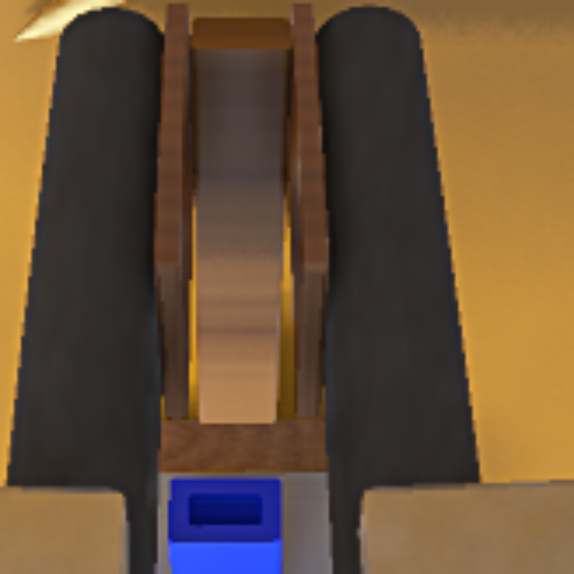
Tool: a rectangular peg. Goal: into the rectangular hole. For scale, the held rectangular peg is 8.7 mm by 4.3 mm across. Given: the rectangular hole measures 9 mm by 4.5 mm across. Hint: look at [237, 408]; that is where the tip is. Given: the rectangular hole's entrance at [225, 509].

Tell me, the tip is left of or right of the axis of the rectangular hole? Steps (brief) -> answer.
Tip at [237, 408], rectangular hole at [225, 509]
Gap along the axis ≈ 15.7 mm
Pushed straight in, it lands at [238, 480]
Its miss has a component of 14.0 px right
Scale that way ≈ 8.35 px/mm
Offset = 14.0 / 8.35 = 1.7 mm
Final answer: right
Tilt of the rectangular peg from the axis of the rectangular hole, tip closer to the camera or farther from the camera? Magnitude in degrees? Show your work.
Tip at [237, 408]
50 mm back along its center line: [240, 72]
If it were straight, that would be at [233, 80]
The difference has a component of 8.4 px farther from the camera
At about 7.74 px/mm, that's 8.4 / 7.74 = 1.1 mm
Its rear end leans asin(1.1 / 50) = 1° that way, so its tip points closer to the camera
Final answer: 1 deg closer
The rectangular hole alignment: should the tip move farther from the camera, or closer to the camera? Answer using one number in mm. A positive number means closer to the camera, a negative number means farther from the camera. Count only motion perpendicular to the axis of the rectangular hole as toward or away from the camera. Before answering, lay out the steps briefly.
Tip at [237, 408], rectangular hole at [225, 509]
Gap along the axis ≈ 15.7 mm
Pushed straight in, it lands at [238, 480]
Its miss has a component of 28.6 px farther from the camera
Scale that way ≈ 7.06 px/mm
Offset = 28.6 / 7.06 = 4.1 mm
Final answer: 4.1
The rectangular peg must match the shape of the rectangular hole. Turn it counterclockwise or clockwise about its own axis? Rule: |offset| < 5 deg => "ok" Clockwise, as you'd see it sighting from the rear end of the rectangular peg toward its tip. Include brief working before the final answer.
Across its tip, its midline runs from [198, 407] to [276, 407]
Matched to the rectangular hole, that would run from [198, 407] to [276, 407]
So it's rolled about 0°
Final answer: ok
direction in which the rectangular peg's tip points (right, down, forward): [-0.02, 0.76, 0.65]
